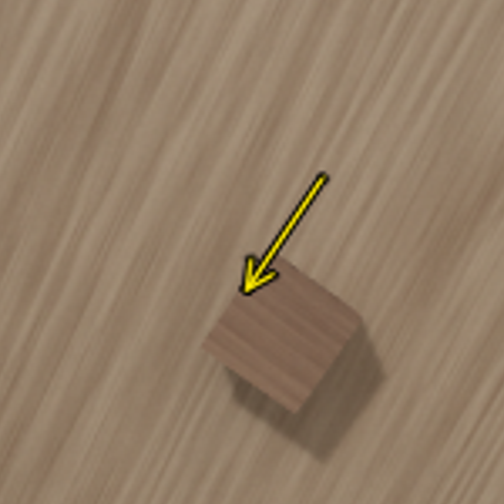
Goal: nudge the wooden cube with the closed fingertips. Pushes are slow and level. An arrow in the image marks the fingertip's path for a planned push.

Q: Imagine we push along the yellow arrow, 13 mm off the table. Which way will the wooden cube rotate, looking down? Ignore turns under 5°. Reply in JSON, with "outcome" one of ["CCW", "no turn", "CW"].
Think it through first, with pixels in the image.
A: The push goes from [322, 177] to [247, 289].
In the image, it goes mostly down.
The center of mass is at [284, 330].
The push's line passes left of the center of mass.
Pushing down, left of the center of mass, turns it counterclockwise.
Answer: {"outcome": "CCW"}
